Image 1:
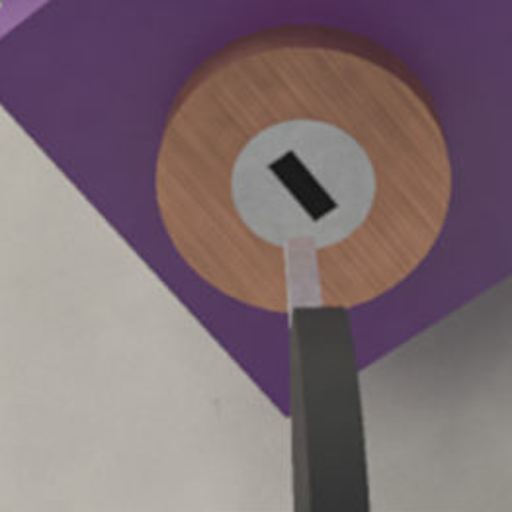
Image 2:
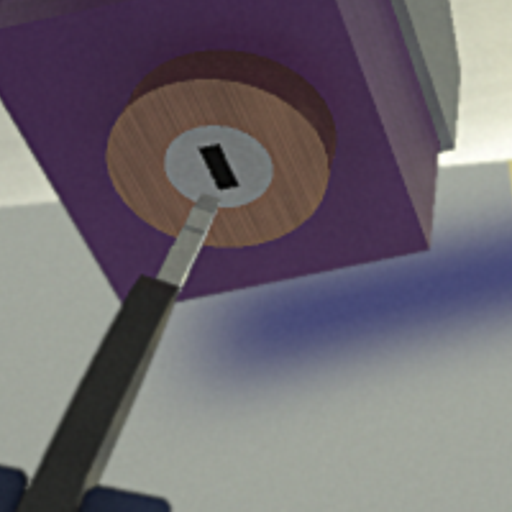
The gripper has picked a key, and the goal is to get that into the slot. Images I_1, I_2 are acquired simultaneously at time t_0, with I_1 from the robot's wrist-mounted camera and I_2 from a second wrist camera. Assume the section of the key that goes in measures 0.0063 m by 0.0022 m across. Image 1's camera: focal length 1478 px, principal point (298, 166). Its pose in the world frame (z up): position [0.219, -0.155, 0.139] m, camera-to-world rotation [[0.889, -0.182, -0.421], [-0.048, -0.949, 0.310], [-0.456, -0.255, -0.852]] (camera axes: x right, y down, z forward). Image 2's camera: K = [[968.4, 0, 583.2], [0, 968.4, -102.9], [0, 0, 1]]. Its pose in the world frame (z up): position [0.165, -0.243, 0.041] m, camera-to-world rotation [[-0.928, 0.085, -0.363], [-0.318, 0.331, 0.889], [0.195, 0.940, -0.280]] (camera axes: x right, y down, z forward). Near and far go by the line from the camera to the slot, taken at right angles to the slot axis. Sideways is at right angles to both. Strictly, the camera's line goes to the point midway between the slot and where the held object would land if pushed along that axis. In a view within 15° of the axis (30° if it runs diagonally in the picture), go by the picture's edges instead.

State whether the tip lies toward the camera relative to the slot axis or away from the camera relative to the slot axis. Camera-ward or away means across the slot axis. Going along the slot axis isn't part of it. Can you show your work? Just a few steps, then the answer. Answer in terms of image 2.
Image 2: tip at (209, 202), slot at (219, 167)
Image 1: tip at (298, 249), slot at (303, 186)
Let g be the gap along the axis, d the offset away from image 2's camera, and s the offset to the right in image 2
s ≈ 0.4 mm
In image 2 it looks 3.8 mm out along the axis: 0.69 g + 0.73 d = 3.8
In image 1 it looks 5.2 mm out along the axis: 0.43 g - 0.9 d + 0.03 s = 5.2
Solving: g = 7.7 mm, d = -2.1 mm
Answer: Toward

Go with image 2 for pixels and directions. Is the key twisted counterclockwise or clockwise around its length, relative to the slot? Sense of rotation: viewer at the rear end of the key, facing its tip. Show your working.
Across its tip, its midline runs from (199, 199) to (218, 205)
Matched to the slot, that would run from (199, 204) to (218, 200)
So it's rolled about 37° clockwise
Answer: Clockwise

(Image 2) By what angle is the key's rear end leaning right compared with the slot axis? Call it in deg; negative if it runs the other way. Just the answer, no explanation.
-4

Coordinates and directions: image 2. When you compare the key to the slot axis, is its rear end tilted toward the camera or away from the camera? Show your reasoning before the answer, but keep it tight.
Tip at (209, 202)
30 mm back along its center line: (92, 436)
If it were straight, that would be at (107, 464)
The difference has a component of 22.3 px toward the camera
At about 8.14 px/mm, that's 22.3 / 8.14 = 2.7 mm
Its rear end leans asin(2.7 / 30) = 5° that way, so its tip points away from the camera
Answer: Toward
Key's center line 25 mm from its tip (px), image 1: (318, 453)
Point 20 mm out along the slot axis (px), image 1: (301, 302)
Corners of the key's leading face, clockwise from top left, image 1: (284, 240), (311, 239), (311, 259), (284, 260)
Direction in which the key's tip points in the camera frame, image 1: [-0.06, -0.50, 0.87]
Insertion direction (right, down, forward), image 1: [0.01, -0.42, 0.91]
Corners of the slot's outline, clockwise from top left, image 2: (197, 147), (219, 142), (240, 186), (218, 191)
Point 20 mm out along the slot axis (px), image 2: (165, 305)
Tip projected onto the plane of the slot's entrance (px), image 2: (227, 155)
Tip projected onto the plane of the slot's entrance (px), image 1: (299, 207)

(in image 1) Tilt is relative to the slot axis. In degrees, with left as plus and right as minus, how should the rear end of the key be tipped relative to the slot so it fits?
+4°

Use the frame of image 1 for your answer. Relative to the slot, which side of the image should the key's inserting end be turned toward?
Right
